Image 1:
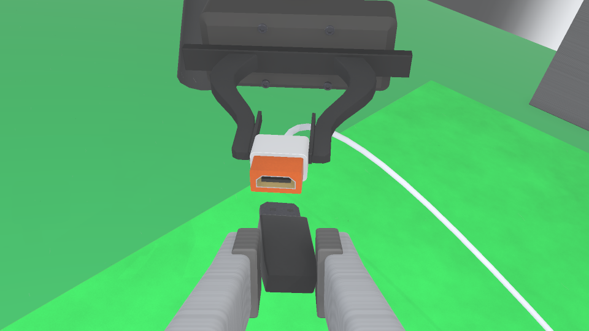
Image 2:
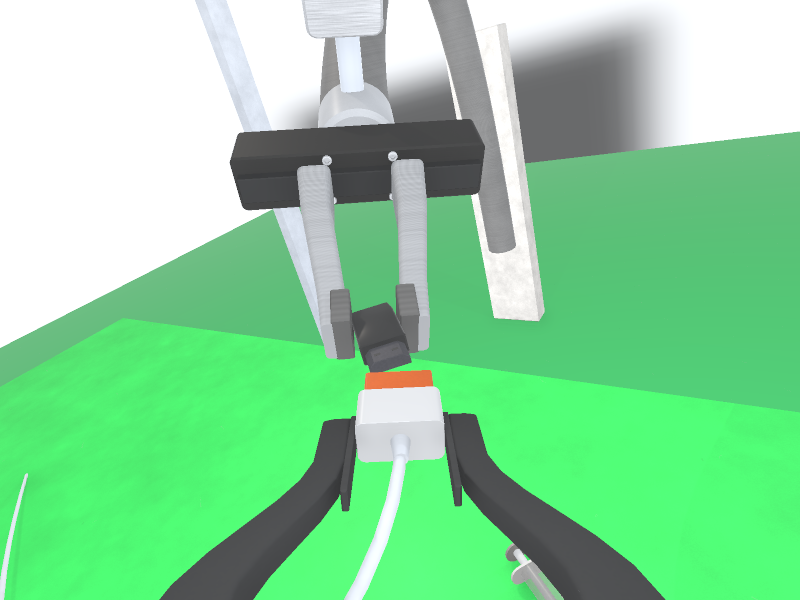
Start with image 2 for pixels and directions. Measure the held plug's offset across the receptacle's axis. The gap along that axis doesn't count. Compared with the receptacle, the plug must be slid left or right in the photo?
Right

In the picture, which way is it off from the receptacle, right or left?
left

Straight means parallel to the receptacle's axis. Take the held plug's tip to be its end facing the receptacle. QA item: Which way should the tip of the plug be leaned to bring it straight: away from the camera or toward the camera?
The tip should be leaned 1.5° away from the camera.

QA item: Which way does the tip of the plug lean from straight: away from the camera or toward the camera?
The tip leans 1.5° toward the camera.

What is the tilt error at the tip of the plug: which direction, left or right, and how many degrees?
Right, 11.8°

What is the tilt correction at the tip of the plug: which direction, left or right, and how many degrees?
Left, 11.8°

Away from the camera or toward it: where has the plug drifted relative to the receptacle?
Away from it

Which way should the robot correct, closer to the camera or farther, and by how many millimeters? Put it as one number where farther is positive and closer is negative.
-1.3 mm
